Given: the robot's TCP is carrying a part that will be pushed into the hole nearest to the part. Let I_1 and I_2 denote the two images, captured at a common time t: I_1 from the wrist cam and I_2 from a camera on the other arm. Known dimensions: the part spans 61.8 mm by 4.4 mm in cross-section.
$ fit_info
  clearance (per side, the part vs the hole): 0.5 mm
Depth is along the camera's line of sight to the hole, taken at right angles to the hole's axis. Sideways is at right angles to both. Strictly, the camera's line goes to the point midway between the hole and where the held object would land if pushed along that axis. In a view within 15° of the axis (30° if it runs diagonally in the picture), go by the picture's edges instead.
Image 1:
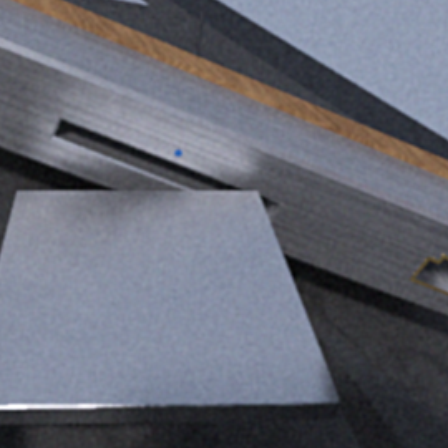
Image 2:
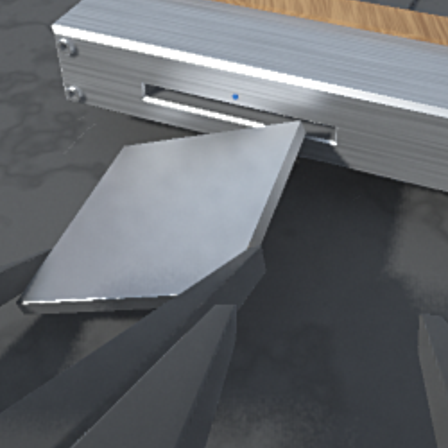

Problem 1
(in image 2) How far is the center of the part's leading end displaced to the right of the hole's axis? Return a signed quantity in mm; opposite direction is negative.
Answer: -1.5

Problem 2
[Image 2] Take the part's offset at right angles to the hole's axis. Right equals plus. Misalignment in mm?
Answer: -1.5 mm

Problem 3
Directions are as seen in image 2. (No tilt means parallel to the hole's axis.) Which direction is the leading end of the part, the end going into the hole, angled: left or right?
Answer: left

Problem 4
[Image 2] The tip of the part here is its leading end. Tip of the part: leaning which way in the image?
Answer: Left

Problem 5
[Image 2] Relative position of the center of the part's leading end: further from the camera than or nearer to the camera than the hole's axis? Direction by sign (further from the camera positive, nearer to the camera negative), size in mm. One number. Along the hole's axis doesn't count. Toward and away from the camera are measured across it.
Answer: 8.9

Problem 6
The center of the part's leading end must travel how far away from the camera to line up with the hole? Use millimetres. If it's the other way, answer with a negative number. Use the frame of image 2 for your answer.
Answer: -8.9

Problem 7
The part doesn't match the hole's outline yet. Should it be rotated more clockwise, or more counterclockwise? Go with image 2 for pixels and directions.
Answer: It should be rotated more clockwise.

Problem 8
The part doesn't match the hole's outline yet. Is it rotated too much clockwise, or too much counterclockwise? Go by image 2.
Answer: It's rotated too much counterclockwise.

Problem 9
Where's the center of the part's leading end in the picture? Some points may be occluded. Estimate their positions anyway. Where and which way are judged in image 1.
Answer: [137, 197]

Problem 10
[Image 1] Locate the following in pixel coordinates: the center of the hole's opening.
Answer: [168, 171]

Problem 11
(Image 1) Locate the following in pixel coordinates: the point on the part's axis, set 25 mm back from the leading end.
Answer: [141, 259]

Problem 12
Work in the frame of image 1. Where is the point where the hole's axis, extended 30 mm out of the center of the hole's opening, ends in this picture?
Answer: [168, 236]

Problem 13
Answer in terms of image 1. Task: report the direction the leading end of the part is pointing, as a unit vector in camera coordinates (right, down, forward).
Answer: [-0.03, -0.49, 0.87]

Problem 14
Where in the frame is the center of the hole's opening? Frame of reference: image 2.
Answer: [236, 112]

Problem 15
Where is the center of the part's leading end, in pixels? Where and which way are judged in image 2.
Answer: [211, 139]

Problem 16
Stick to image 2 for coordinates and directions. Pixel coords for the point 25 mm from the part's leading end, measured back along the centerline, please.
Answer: [180, 194]

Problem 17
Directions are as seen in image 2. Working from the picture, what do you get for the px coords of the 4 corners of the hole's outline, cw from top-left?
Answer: [143, 84], [335, 128], [334, 143], [144, 98]

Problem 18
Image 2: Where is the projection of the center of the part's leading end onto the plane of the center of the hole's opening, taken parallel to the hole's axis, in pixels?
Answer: [220, 127]

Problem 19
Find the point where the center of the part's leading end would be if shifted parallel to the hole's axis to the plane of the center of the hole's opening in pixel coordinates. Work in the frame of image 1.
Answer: [138, 185]
